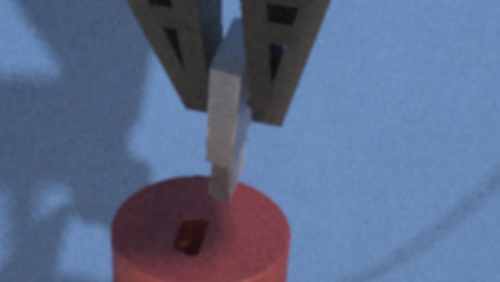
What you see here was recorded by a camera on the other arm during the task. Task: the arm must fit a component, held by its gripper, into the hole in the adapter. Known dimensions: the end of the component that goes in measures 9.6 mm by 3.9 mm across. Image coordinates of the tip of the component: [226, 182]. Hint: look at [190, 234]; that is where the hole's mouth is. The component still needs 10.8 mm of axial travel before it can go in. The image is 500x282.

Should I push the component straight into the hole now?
No. Swing the component's back end 19° farther from the camera, pivoting on its leading end. Twist it 6° counterclockwise, as seen from its back end. Move the component 6.2 mm left and 1.6 mm closer to the camera. Then slide it straight in.
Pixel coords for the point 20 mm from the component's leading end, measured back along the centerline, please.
[232, 107]
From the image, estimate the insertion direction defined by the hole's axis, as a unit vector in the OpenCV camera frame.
[0.01, 0.87, 0.50]
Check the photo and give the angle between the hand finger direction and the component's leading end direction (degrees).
7
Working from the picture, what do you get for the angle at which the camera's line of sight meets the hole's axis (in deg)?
51
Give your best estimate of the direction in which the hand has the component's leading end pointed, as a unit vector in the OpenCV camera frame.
[0.01, 0.66, 0.75]
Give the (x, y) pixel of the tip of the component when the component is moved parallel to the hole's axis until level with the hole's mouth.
[224, 230]
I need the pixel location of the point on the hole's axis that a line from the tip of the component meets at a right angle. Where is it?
[190, 186]
